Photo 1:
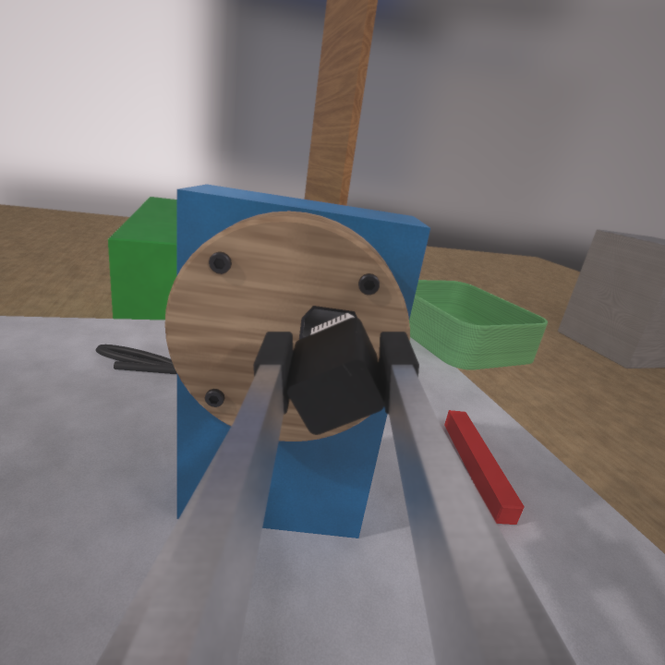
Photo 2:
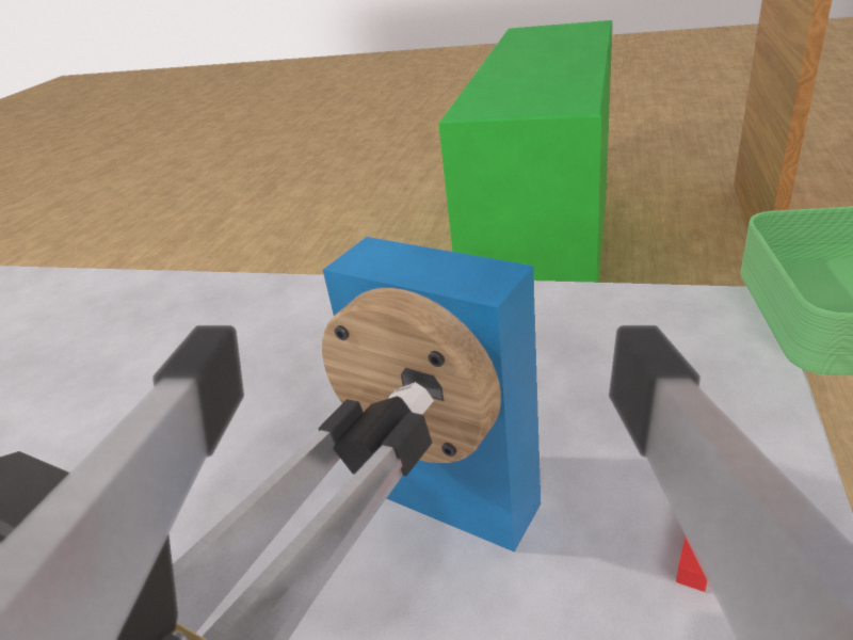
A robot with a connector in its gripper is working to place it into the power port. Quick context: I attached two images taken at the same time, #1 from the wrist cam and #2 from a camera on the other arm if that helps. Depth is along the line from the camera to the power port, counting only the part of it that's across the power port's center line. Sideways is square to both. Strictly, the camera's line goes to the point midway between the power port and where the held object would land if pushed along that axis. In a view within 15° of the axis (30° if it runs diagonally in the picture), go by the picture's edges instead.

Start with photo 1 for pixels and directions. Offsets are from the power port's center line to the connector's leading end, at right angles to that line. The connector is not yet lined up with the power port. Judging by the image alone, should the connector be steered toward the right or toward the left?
Toward the left
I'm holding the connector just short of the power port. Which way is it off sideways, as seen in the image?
Right.
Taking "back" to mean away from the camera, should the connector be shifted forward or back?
back
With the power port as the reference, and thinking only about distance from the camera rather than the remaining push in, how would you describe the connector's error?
Closer to the camera than the target
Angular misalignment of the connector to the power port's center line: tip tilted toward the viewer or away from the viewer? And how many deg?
0°
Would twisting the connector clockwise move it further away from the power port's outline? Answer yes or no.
No
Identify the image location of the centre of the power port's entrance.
(331, 326)
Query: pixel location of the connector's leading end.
(336, 333)
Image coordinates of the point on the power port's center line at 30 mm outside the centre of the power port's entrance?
(329, 367)
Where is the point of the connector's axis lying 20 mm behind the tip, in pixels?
(336, 362)
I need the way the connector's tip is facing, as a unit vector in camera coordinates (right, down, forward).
[0.00, -0.38, 0.93]
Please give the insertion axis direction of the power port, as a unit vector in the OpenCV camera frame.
[0.00, -0.38, 0.93]
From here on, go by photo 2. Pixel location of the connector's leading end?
(413, 394)
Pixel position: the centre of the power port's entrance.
(421, 383)
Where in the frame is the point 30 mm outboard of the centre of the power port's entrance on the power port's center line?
(381, 429)
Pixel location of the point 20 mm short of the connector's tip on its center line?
(385, 426)
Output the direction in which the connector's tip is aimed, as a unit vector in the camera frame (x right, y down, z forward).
[0.52, -0.53, 0.68]
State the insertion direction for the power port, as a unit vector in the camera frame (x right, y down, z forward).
[0.52, -0.53, 0.68]
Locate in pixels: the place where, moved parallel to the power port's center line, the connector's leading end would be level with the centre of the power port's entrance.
(424, 382)
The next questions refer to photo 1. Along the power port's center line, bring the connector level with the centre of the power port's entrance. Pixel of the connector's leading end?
(336, 323)
